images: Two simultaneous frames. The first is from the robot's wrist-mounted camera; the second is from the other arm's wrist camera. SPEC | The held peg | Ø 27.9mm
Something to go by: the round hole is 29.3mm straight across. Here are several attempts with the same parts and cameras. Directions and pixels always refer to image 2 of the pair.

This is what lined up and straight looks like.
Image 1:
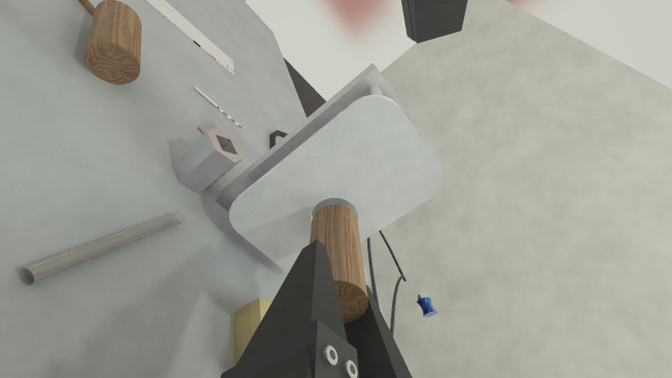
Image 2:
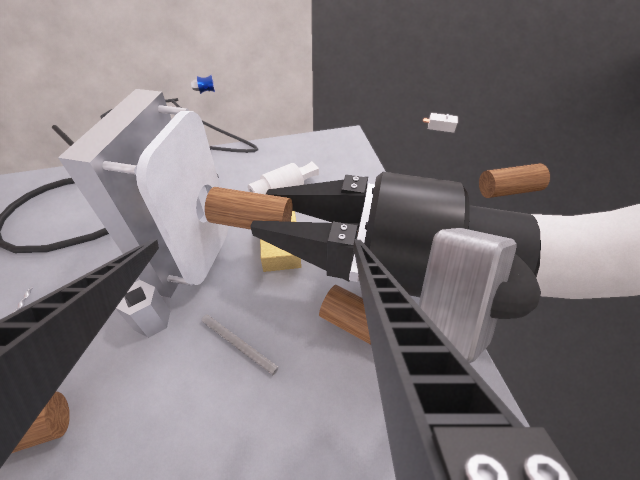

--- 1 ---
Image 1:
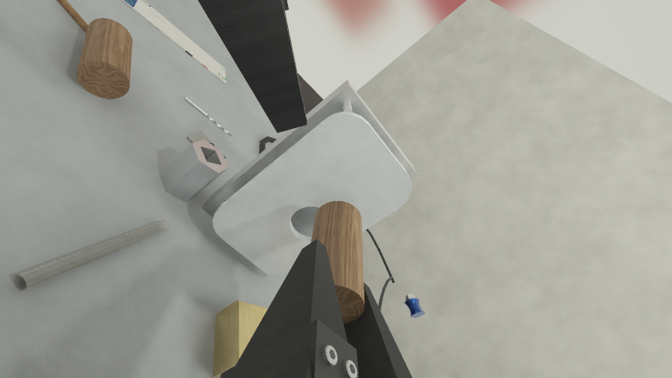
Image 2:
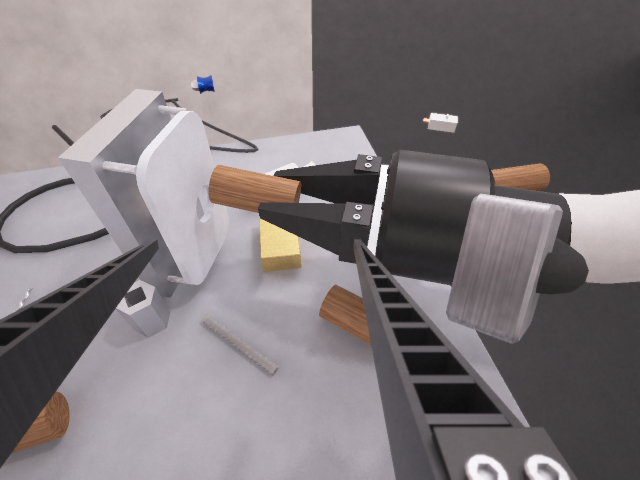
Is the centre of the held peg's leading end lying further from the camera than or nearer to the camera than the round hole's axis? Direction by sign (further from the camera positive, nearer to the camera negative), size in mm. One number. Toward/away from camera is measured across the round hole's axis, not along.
-16
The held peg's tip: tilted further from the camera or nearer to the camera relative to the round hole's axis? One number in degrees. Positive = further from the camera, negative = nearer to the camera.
-5
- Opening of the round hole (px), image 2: (205, 203)
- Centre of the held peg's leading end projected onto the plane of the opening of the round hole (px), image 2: (198, 181)
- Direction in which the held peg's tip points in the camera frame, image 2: [-0.97, -0.21, 0.06]

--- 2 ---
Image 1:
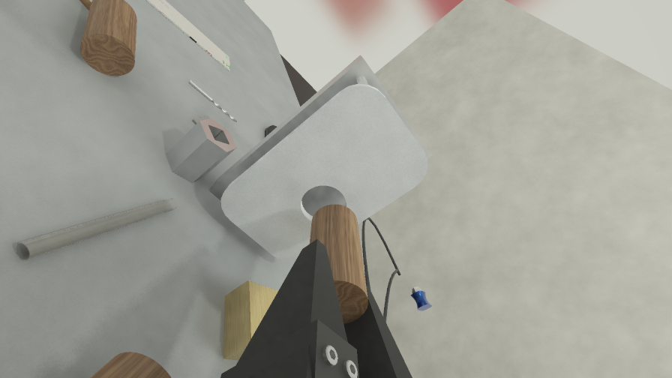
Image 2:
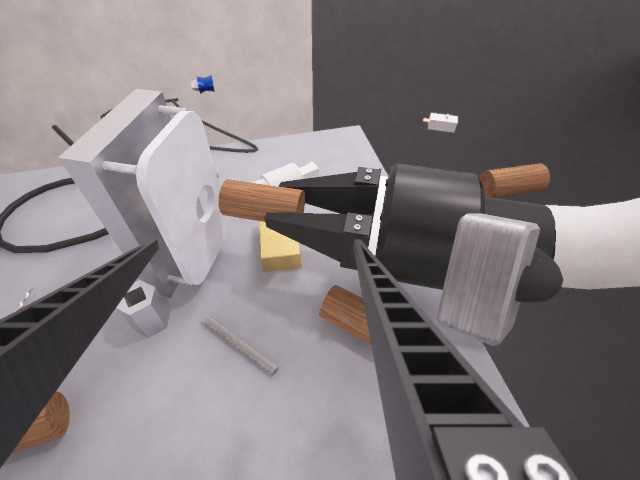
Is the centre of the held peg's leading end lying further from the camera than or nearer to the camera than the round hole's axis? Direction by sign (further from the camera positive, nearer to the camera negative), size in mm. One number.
3
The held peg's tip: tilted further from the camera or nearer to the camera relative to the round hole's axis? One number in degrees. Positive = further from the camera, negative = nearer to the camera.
0
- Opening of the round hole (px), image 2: (205, 203)
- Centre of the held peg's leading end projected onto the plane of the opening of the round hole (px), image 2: (208, 194)
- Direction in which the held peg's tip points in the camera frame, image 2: [-0.97, -0.16, 0.15]

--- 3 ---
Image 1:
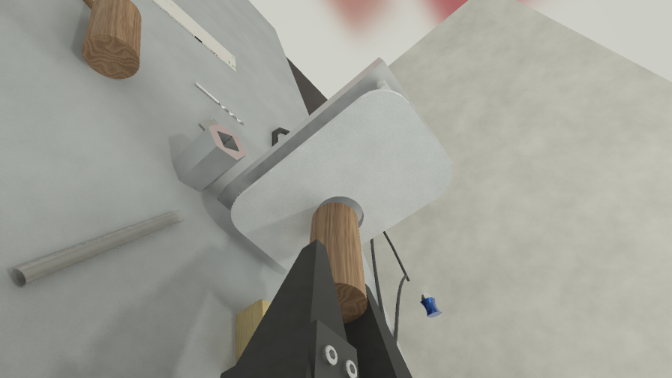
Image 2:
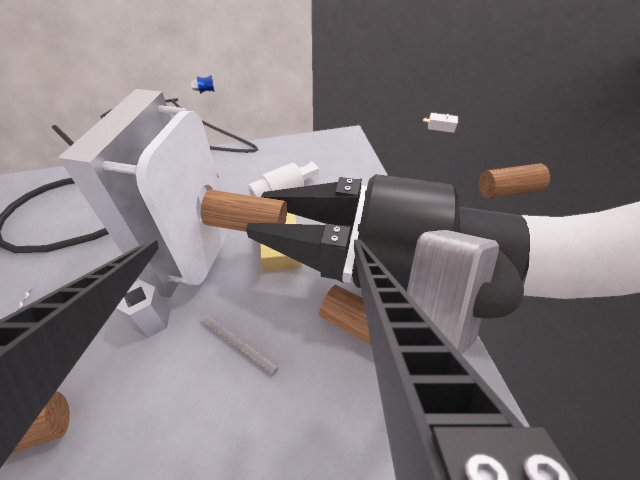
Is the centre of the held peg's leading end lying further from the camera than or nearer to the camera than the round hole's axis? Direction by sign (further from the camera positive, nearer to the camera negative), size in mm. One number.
2
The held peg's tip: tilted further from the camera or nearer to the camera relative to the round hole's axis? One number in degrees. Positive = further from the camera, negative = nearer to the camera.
-2
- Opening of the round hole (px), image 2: (205, 203)
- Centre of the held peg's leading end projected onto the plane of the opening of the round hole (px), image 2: (206, 207)
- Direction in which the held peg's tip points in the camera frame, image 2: [-0.98, -0.16, 0.12]
